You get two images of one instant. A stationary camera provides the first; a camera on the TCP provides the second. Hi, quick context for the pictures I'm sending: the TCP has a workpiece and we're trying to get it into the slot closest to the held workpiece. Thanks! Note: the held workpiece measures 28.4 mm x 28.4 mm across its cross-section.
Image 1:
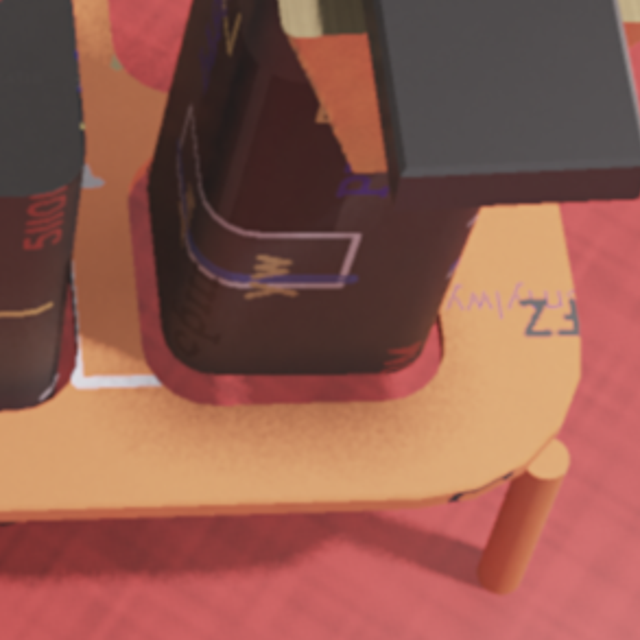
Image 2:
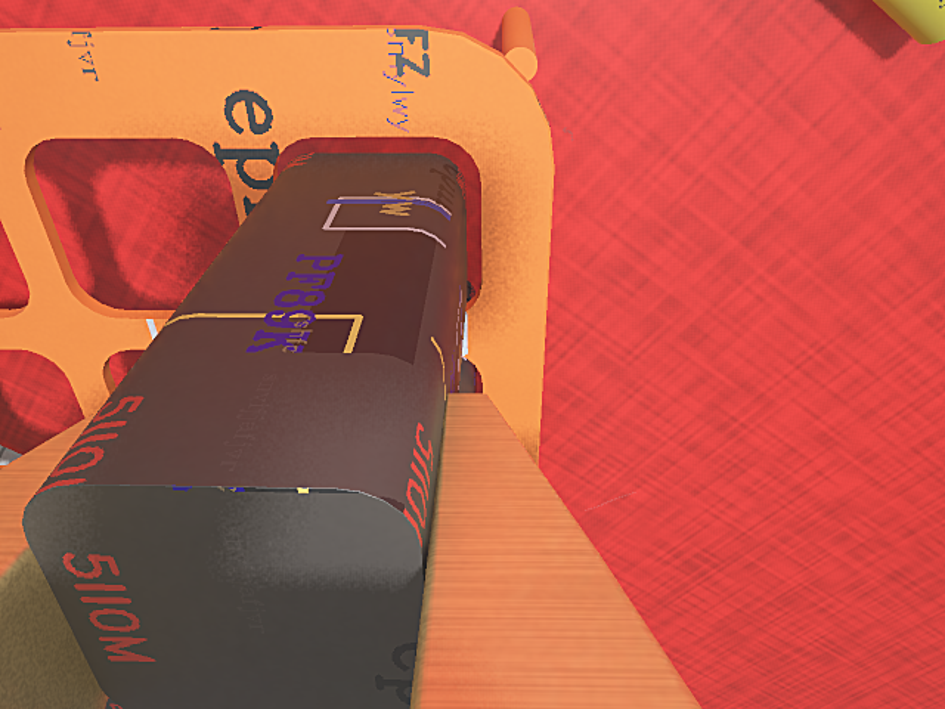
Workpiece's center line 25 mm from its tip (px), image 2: (350, 319)
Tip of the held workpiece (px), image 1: (285, 258)
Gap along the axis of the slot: 2 mm
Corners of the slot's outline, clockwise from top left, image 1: (122, 147), (413, 139), (453, 399), (147, 408)

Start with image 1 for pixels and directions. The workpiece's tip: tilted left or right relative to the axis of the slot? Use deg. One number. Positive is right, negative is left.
-3

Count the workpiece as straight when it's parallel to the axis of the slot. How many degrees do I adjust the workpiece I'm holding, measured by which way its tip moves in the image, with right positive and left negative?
3°
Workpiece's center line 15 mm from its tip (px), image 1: (309, 184)
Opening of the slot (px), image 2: (381, 235)
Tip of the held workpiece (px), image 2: (377, 240)
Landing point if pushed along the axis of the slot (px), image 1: (283, 267)
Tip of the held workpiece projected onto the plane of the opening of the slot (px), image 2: (379, 235)
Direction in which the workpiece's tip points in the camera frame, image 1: [-0.06, 0.57, 0.82]
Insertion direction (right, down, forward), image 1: [-0.01, 0.56, 0.83]
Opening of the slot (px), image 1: (284, 270)

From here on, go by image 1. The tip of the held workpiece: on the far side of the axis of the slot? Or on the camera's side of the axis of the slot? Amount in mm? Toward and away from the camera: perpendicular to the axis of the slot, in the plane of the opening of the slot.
0 mm

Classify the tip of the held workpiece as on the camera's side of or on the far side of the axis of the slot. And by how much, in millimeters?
0 mm
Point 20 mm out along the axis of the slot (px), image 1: (306, 172)

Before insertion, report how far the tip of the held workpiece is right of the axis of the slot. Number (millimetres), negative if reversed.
0

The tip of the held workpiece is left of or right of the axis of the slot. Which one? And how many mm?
0 mm
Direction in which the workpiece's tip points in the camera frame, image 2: [0.04, -0.55, 0.84]
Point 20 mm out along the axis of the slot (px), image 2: (363, 300)

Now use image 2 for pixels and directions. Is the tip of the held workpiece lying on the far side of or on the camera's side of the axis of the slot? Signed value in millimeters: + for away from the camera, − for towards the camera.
0
